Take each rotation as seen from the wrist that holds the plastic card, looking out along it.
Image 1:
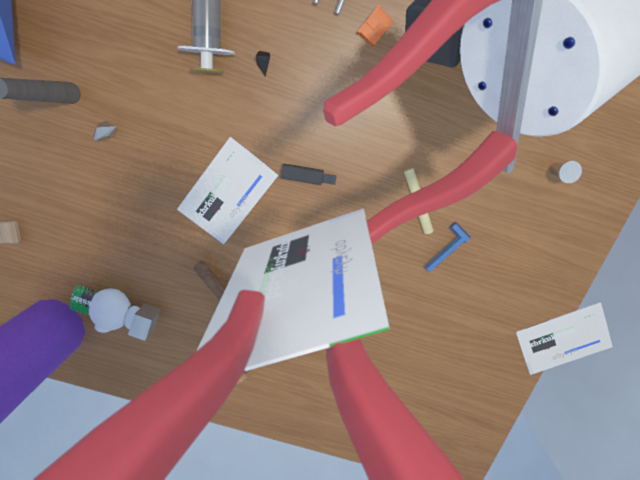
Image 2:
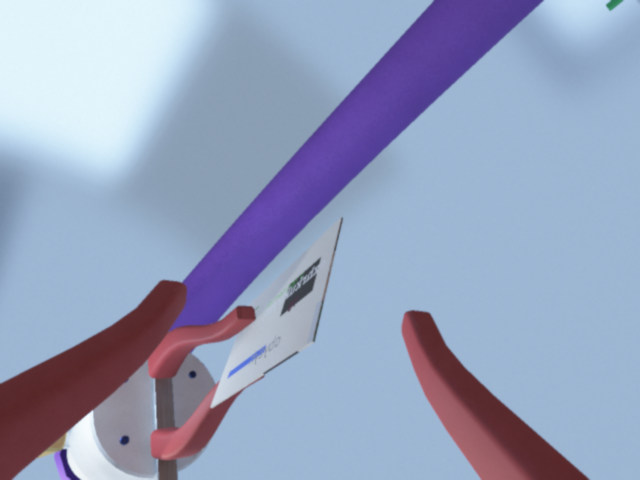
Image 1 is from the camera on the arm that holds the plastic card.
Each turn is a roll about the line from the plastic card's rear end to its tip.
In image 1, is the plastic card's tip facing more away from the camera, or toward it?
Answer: away

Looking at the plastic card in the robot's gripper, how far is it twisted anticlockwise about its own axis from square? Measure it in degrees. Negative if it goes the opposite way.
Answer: +27.7
